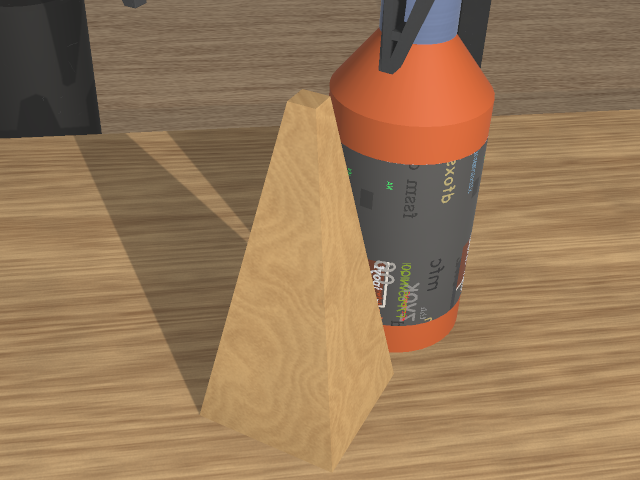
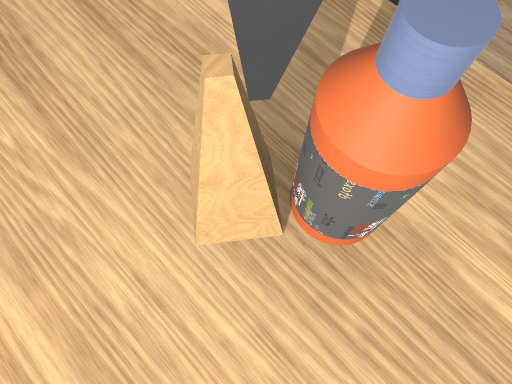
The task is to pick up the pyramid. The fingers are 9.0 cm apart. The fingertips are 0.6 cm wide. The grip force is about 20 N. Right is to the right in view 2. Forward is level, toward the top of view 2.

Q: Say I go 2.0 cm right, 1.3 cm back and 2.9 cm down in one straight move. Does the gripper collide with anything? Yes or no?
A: No
